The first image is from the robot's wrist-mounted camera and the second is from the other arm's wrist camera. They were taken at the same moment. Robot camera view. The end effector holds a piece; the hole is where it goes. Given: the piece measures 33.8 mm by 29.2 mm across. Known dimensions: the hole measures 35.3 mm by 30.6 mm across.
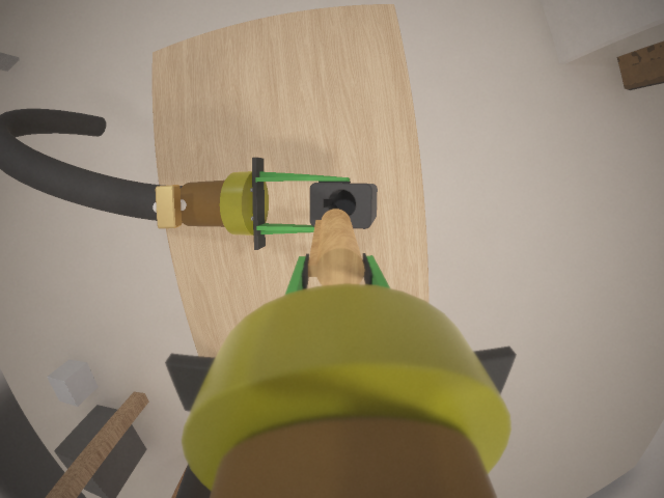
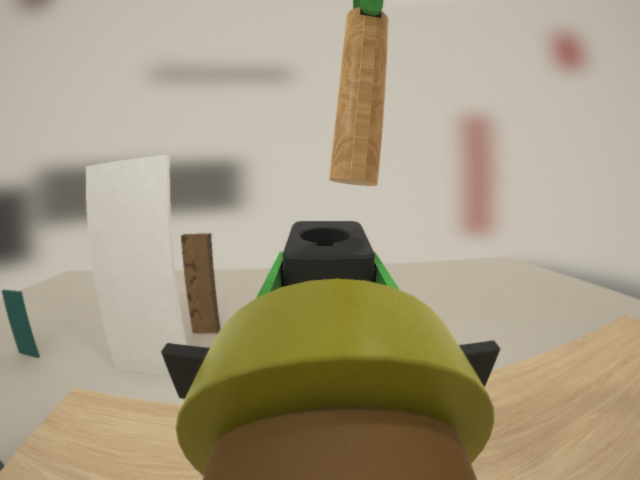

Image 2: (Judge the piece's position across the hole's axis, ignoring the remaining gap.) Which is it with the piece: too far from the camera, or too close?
Too far from the camera, 1.7 mm.

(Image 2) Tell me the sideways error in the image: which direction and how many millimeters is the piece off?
Right, 16.9 mm

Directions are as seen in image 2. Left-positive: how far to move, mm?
16.9 mm

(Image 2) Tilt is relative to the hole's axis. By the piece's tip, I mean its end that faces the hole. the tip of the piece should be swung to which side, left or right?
right

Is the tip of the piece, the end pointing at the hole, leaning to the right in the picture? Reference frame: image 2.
No

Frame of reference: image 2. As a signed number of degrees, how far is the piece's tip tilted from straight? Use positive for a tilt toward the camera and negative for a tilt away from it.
+13°
